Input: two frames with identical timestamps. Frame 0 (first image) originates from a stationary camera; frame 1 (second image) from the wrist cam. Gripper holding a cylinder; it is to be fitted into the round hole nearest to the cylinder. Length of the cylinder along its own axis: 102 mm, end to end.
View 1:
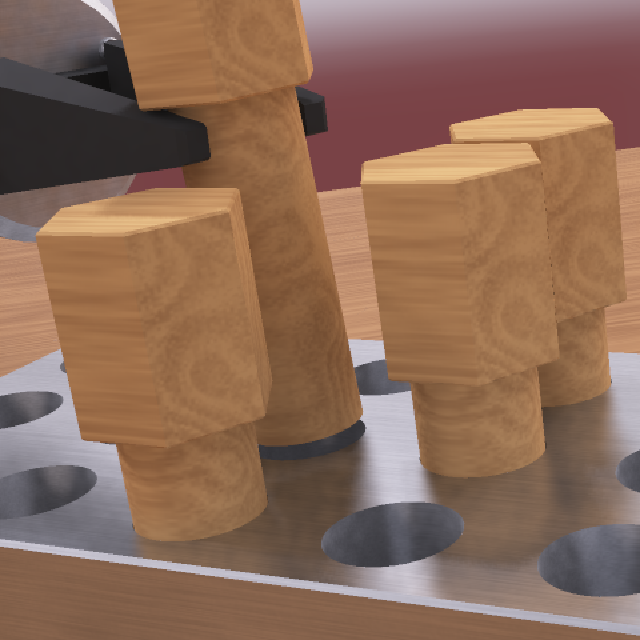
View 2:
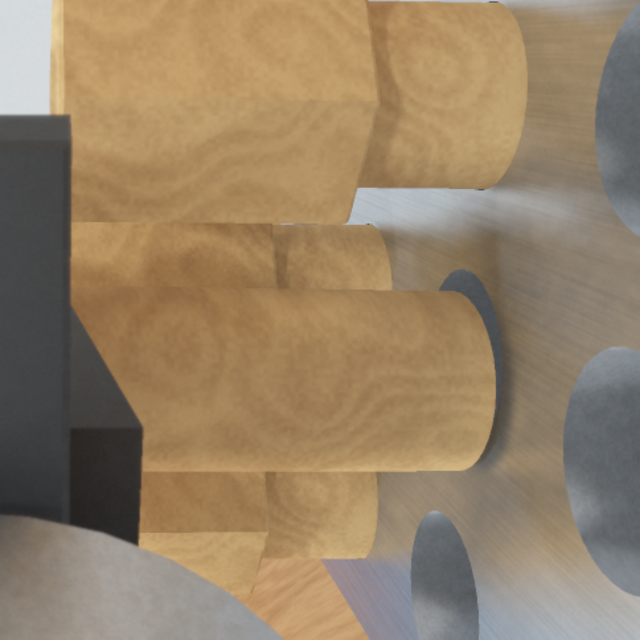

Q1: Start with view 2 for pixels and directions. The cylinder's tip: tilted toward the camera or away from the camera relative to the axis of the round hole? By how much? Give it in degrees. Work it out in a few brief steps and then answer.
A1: If it were straight, the cylinder would be seen about 68° from end-on
It's seen about 65° from end-on
Its tail end leans 68 - 65 = 3° toward the camera, so its tip points away from the camera
Final answer: away, 3 degrees
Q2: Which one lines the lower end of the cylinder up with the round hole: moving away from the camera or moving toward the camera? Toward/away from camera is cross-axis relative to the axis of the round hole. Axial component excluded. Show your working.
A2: View 2: tip at (451, 380), round hole at (462, 358)
View 1: tip at (305, 422), round hole at (306, 435)
Let g be the gap along the axis, d the offset away from view 2's camera, and s the offset downward in view 2
s ≈ 2.8 mm
In view 2 it looks 1.4 mm out along the axis: 0.92 g + 0.39 d = 1.4
In view 1 it looks 0.3 mm across the axis (right is positive): 0.94 d + 0.34 s = 0.3
Solving: g = 1.8 mm, d = -0.7 mm
Final answer: away
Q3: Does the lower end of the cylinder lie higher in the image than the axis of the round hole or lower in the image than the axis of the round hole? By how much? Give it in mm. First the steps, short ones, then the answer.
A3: Tip at (451, 380), round hole at (462, 358)
Gap along the axis ≈ 1.8 mm
Pushed straight in, it lands at (465, 380)
Its miss has a component of 21.5 px down in the image
Scale that way ≈ 7.57 px/mm
Offset = 21.5 / 7.57 = 2.8 mm
Final answer: lower, 2.8 mm
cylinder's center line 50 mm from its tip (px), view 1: (249, 178)
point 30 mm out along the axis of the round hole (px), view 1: (282, 291)
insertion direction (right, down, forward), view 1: [0.10, 0.93, 0.35]
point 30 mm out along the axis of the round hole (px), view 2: (238, 357)
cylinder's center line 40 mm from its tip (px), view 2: (153, 378)
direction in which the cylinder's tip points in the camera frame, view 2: [1.00, 0.02, 0.09]
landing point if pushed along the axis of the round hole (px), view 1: (306, 430)
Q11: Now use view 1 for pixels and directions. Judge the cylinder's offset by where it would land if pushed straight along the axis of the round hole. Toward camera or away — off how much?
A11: 2.9 mm away from the camera.
